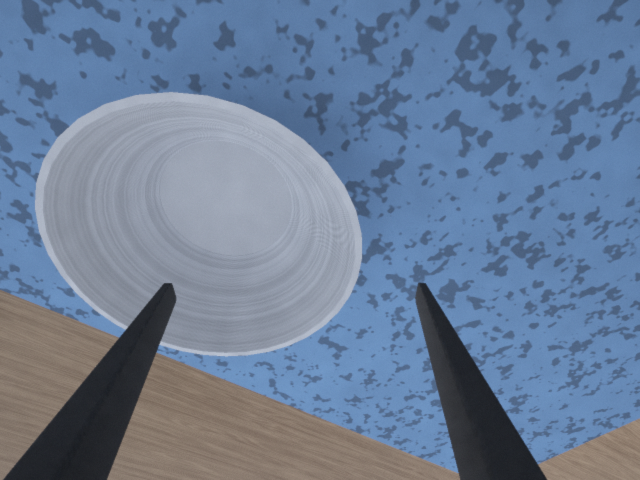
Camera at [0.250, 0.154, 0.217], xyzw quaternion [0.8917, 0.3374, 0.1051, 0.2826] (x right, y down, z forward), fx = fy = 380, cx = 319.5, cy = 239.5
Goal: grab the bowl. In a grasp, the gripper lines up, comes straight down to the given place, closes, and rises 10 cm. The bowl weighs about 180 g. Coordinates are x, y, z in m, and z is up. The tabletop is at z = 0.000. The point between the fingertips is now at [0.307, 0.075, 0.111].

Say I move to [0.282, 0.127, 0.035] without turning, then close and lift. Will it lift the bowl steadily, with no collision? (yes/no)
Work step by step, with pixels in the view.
Open fingertips: [236, 85] and [435, 84]
Their height above the table: 0.035 m
Way in: a finger hits the bowl at [221, 108].
Answer: no
